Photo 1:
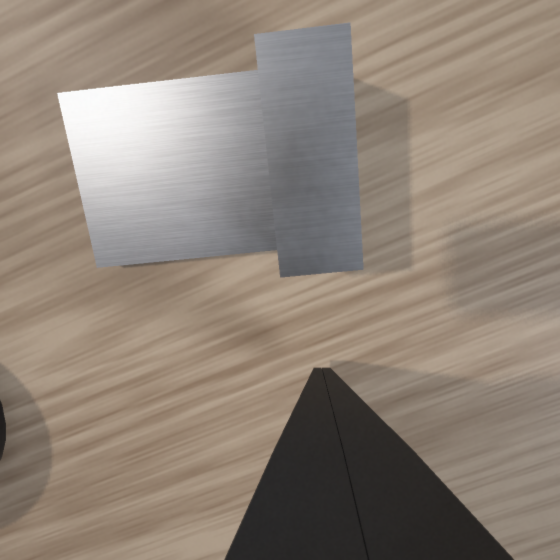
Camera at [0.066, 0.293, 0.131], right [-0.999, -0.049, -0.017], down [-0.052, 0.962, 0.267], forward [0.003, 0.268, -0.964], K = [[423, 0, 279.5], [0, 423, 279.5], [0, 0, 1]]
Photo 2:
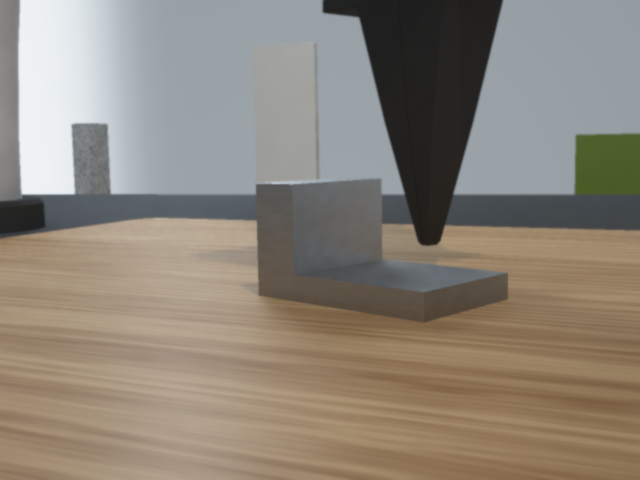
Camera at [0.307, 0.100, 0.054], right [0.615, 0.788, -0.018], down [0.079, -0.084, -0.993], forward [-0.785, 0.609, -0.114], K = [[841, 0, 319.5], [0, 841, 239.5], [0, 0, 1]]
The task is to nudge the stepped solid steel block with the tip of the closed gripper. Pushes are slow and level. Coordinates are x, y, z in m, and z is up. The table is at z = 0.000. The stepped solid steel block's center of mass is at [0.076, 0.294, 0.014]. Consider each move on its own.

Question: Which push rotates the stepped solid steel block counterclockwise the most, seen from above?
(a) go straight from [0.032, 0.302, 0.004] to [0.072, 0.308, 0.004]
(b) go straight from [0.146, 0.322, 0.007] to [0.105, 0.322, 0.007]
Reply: (b)
